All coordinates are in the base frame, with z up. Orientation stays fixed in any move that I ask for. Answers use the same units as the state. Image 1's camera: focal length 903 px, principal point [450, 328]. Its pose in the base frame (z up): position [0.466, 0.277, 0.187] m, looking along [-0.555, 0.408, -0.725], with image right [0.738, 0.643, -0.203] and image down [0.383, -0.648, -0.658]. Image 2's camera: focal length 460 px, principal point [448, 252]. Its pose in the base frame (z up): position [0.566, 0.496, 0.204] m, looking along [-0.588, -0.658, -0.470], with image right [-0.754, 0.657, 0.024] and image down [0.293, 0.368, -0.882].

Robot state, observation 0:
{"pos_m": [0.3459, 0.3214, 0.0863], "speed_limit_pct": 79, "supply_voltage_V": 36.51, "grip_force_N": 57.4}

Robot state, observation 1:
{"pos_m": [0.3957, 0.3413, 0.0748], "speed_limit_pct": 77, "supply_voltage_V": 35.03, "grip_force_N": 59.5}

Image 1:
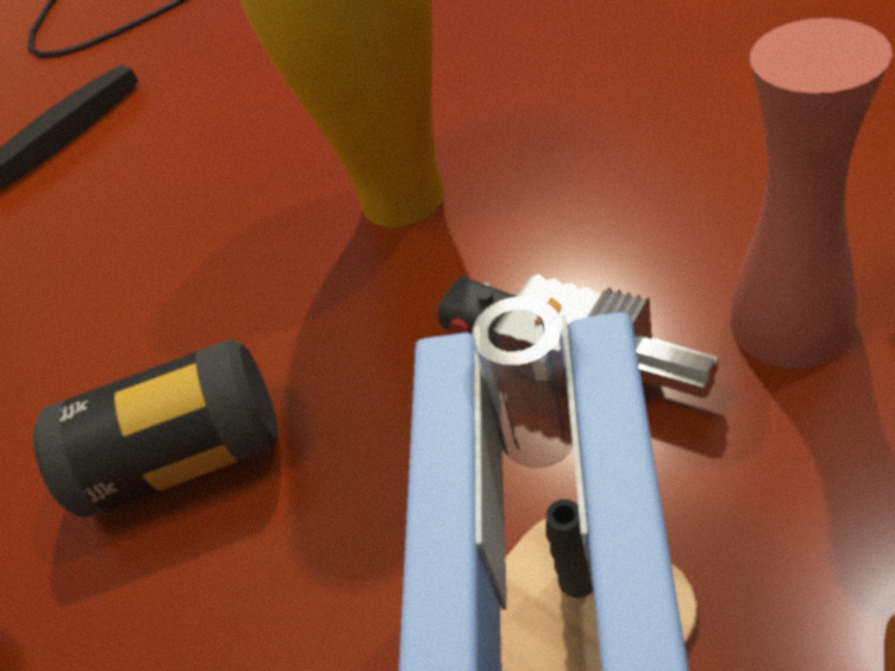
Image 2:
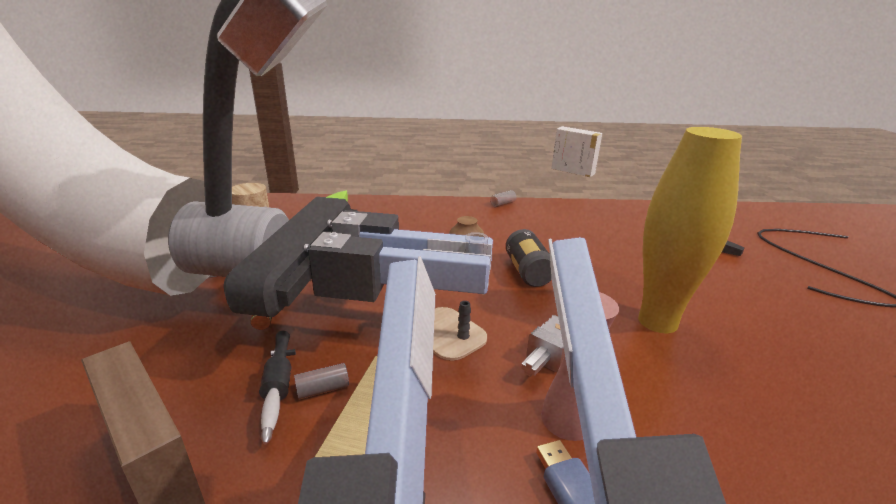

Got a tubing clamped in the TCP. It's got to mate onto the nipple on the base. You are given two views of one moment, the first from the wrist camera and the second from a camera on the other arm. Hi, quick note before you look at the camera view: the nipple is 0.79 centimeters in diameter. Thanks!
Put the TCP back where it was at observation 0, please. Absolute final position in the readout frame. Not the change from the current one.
[0.3459, 0.3214, 0.0863]
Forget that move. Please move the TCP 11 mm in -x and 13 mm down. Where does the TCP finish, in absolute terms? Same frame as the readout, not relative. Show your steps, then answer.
Now at [0.3957, 0.3413, 0.0748]
Move by [-0.0110, 0.0000, -0.0130]
x: 0.3957 - 0.0110 = 0.3847
y: 0.3413 + 0.0000 = 0.3413
z: 0.0748 - 0.0130 = 0.0618
=> [0.3847, 0.3413, 0.0618]
